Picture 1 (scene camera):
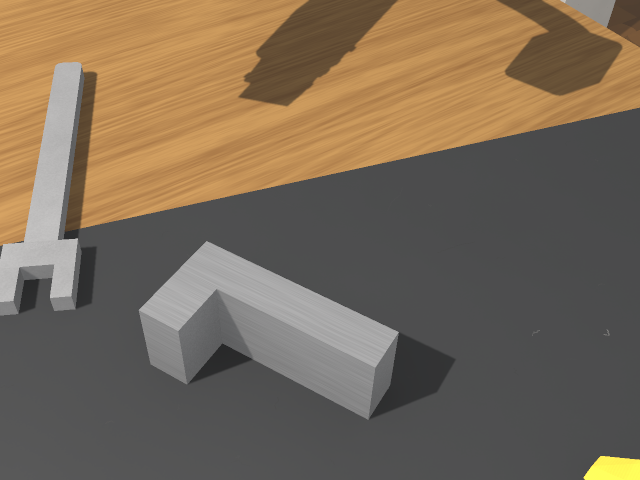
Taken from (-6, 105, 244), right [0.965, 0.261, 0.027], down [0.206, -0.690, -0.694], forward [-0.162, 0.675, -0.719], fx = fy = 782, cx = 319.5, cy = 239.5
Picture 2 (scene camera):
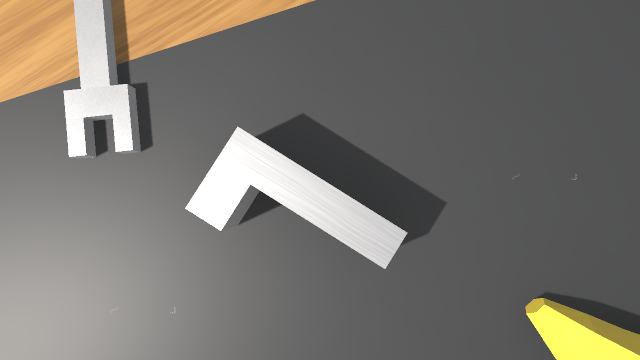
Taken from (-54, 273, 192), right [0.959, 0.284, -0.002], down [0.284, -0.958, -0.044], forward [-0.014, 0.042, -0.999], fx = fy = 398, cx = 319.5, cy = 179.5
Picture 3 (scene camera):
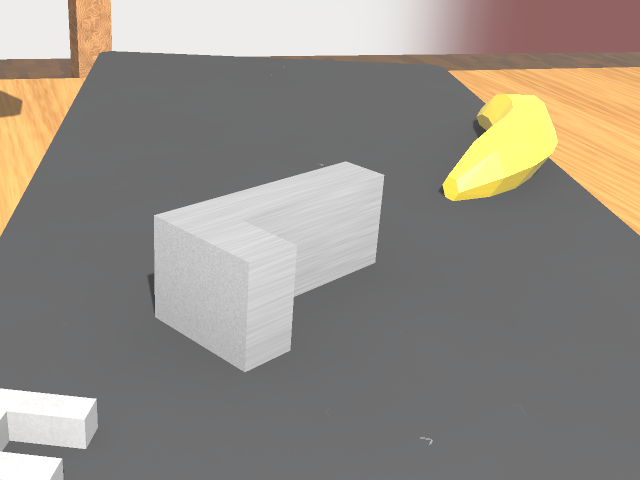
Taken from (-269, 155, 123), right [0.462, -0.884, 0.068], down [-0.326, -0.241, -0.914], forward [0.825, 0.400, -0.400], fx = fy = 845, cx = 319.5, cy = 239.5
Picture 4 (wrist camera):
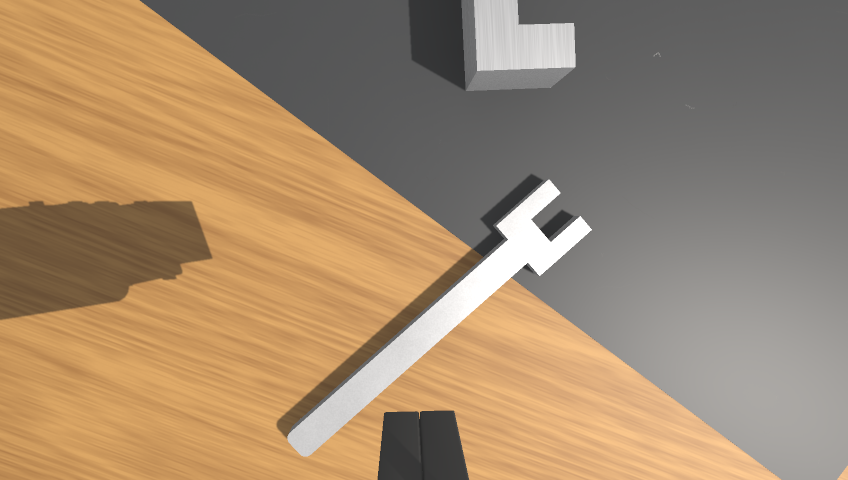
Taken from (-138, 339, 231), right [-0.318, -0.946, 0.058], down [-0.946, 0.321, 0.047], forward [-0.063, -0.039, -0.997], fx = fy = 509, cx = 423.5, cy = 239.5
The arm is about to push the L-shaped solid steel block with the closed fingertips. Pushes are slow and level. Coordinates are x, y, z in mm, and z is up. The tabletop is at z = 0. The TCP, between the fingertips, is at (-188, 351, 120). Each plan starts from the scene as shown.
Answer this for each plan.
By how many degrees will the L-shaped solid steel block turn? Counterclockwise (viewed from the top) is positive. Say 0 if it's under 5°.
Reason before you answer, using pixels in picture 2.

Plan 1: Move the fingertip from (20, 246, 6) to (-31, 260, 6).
Center of mass: (293, 197)
Path: (459, 300) to (362, 238)
The line of the push goes through the center of mass.
That leaves almost no lever to turn it.
Answer: 0

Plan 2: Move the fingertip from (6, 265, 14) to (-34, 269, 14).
Center of mass: (293, 197)
Path: (447, 252) to (361, 218)
Looking along the push, its line passes 2 mm right of the center of mass.
That leaves almost no lever to turn it.
Answer: 0

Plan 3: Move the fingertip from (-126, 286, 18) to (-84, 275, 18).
Center of mass: (293, 197)
Path: (174, 122) to (257, 174)
The line of the push goes through the center of mass.
That leaves almost no lever to turn it.
Answer: 0

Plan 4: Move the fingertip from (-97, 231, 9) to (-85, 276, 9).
Center of mass: (293, 197)
Path: (205, 258) to (259, 173)
Looking along the push, its line passes 19 mm left of the center of mass.
Pushing on the left turns it clockwise.
Answer: -34

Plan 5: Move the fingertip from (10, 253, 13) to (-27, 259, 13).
Center of mass: (293, 197)
Path: (446, 282) to (370, 245)
Looking along the push, its line passes 4 mm left of the center of mass.
That leaves almost no lever to turn it.
Answer: 0
